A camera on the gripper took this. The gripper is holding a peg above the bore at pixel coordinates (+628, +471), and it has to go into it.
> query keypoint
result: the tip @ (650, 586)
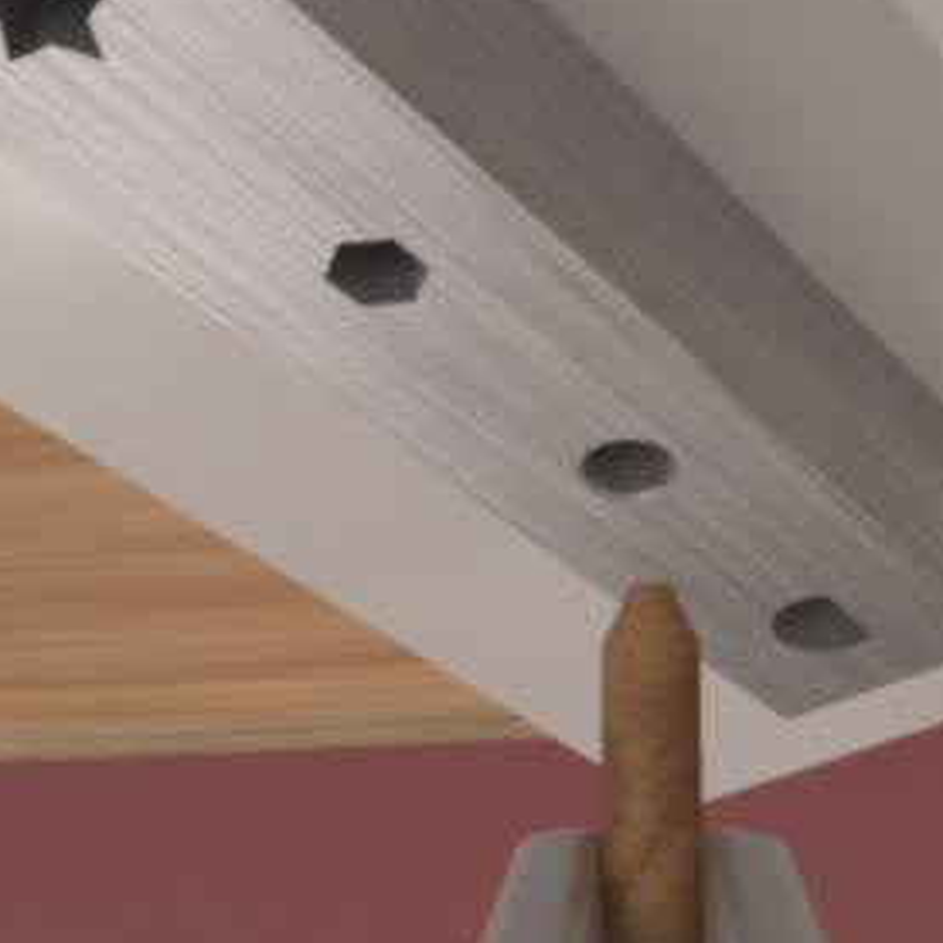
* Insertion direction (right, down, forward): [0.00, -0.76, 0.64]
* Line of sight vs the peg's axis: 76°
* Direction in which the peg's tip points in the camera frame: [0.00, -0.93, 0.37]
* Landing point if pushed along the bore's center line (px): (649, 307)
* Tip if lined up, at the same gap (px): (627, 736)
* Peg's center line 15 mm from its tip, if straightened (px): (651, 762)
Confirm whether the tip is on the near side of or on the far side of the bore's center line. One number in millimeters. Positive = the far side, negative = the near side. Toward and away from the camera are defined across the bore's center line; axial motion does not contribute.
-24
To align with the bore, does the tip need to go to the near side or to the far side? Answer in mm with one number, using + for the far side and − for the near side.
24
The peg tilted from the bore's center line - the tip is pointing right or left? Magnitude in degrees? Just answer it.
0°
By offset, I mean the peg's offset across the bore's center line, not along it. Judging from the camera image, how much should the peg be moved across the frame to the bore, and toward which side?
2 mm toward the left
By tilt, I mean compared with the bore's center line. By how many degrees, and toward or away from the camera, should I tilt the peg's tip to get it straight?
18 degrees, away from the camera.
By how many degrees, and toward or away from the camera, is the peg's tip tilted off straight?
18 degrees, toward the camera.
